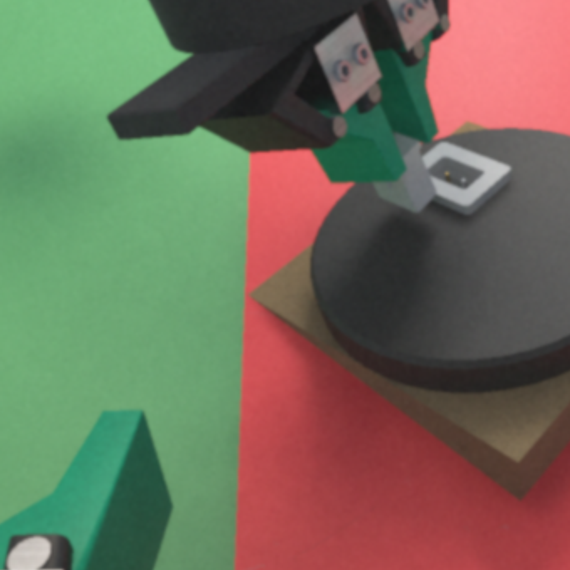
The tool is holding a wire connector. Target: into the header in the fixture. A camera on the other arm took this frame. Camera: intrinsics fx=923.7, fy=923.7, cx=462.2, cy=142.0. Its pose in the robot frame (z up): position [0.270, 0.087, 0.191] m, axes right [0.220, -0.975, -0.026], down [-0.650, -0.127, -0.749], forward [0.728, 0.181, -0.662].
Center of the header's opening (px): [454, 172]
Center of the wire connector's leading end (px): [408, 194]
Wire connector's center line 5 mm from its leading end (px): [402, 181]
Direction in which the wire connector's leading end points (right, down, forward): [0.28, 0.72, 0.63]
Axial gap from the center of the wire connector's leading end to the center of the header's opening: 2.1 mm
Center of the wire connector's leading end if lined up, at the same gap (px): [453, 166]
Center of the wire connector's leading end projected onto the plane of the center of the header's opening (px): [409, 200]
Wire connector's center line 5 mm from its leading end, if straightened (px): [404, 180]
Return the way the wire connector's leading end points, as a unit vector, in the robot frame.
[0.05, -0.25, -0.97]
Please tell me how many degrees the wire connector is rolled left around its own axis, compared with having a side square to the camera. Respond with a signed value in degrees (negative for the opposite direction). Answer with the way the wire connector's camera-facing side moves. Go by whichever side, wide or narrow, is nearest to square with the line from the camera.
-31
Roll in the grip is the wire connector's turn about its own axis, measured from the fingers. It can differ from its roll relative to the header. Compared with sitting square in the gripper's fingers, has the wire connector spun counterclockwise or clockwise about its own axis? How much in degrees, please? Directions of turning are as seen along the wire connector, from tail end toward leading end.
Clockwise, 17°
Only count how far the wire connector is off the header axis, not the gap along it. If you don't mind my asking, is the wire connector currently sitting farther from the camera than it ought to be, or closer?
closer
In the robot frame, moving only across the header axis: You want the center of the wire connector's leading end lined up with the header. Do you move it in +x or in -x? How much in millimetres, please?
+x, 12.6 mm
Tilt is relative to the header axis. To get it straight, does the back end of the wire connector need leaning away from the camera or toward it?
Away from the camera
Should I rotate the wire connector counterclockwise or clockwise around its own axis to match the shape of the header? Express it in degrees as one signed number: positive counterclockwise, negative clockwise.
1
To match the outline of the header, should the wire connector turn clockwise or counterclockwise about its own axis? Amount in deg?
Counterclockwise, 1°
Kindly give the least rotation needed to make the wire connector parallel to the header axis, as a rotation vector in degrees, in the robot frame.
[6, 7, -2]
